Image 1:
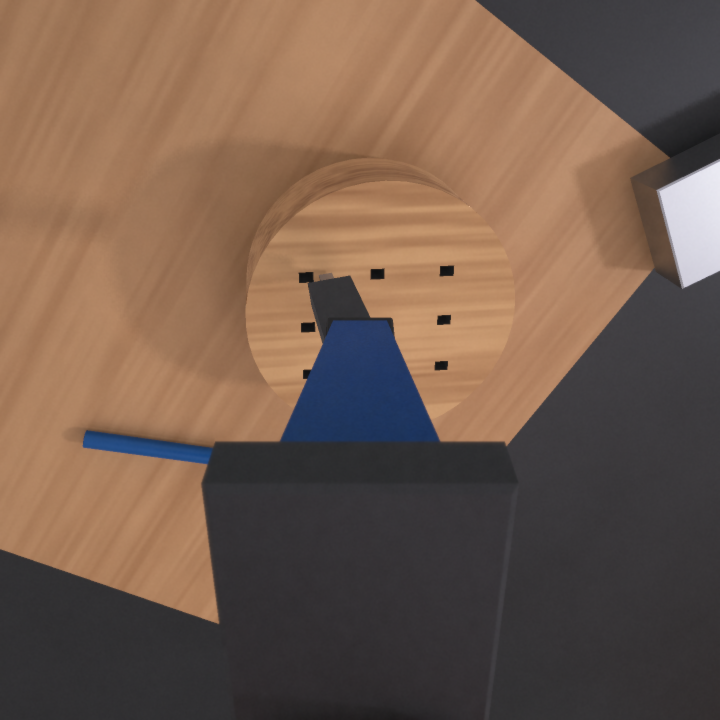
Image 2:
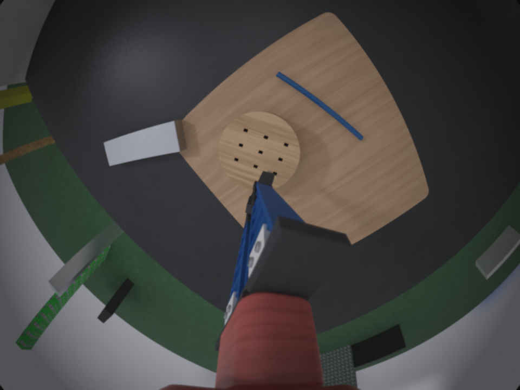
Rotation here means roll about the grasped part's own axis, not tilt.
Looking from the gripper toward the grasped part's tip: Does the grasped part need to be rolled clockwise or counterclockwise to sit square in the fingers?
Clockwise

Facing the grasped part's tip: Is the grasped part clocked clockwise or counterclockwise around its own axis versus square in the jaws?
Clockwise

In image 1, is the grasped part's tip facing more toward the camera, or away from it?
Away
